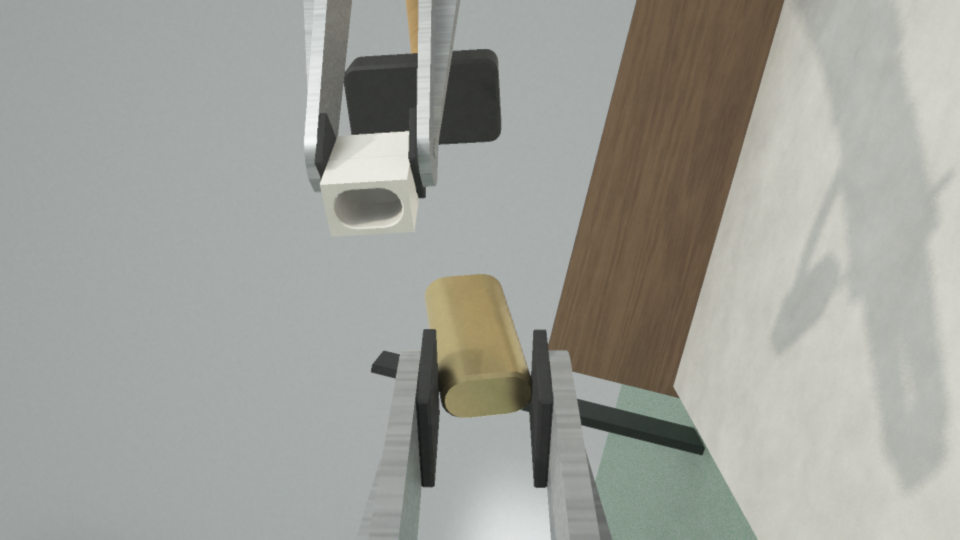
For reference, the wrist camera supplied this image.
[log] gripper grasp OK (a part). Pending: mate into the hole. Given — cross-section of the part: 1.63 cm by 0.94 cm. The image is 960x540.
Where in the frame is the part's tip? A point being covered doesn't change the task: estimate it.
[463, 293]
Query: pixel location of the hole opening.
[367, 208]
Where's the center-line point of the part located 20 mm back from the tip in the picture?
[476, 349]
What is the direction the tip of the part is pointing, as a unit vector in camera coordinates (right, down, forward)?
[-0.14, -0.50, 0.85]
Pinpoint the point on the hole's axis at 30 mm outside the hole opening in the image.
[352, 272]
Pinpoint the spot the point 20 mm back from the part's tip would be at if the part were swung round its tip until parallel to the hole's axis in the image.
[460, 356]
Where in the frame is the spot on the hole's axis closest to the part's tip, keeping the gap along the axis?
[337, 329]
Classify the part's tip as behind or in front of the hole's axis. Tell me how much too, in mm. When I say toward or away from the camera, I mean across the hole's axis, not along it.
14.4 mm in front
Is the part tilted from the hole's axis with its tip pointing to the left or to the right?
left
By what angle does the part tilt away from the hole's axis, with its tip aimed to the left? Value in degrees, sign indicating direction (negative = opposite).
8
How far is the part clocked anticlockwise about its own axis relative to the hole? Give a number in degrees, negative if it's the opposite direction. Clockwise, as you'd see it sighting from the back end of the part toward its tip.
-4
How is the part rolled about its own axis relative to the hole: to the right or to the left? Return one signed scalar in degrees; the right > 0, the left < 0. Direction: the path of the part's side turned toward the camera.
4
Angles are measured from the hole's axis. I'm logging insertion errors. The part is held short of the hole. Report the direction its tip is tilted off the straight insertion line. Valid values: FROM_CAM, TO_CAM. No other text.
FROM_CAM
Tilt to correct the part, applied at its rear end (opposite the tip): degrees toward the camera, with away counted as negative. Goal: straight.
-6°
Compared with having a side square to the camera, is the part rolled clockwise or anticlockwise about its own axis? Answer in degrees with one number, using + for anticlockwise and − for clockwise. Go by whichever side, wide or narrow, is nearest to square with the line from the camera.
-10
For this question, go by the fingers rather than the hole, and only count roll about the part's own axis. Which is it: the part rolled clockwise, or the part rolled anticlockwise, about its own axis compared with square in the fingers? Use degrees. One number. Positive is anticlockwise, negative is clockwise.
0
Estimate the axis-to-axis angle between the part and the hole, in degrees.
10
